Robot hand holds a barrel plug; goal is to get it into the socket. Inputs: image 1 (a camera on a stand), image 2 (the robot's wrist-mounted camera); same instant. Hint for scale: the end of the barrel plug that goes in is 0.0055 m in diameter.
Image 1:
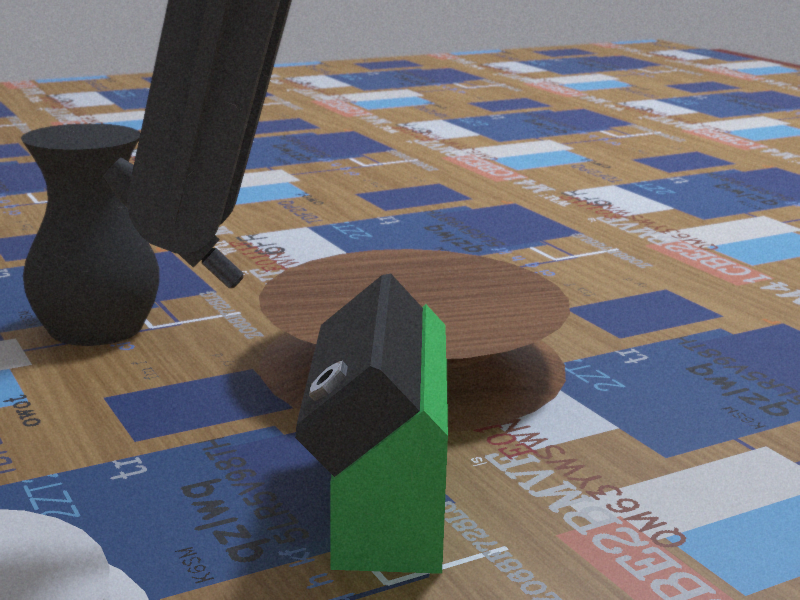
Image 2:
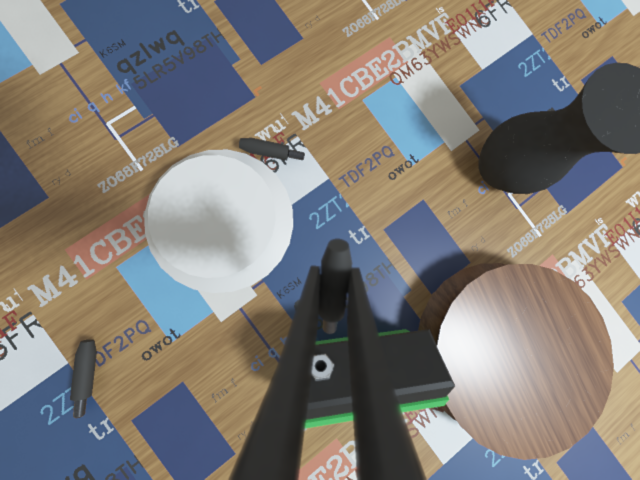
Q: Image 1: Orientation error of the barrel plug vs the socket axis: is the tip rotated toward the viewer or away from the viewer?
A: toward
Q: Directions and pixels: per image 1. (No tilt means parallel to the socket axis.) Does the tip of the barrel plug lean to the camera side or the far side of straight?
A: It leans to the camera side, by 5.0°.
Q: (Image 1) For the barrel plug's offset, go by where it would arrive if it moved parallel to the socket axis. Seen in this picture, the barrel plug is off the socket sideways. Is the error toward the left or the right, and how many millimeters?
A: Toward the right, 1 mm
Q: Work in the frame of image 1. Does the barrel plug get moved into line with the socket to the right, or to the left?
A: left
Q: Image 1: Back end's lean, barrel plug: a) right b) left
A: b
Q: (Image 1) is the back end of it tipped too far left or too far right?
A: left
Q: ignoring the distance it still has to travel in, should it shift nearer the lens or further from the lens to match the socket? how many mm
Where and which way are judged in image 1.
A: nearer the lens, 4 mm
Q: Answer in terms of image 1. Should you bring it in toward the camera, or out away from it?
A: In toward the camera
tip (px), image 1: (238, 282)
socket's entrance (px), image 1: (324, 377)
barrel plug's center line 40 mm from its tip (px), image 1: (120, 174)
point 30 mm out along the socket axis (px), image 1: (245, 294)
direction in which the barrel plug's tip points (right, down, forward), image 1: [0.72, 0.68, 0.17]
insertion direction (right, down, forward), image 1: [0.66, 0.71, 0.25]
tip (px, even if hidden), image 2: (329, 328)
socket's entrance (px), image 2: (320, 365)
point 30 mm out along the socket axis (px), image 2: (320, 334)
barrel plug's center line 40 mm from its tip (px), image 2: (337, 251)
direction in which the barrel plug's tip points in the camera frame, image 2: [-0.04, 0.79, 0.61]
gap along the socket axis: 33 mm
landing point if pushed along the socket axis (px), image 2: (328, 364)
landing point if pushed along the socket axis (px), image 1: (325, 372)
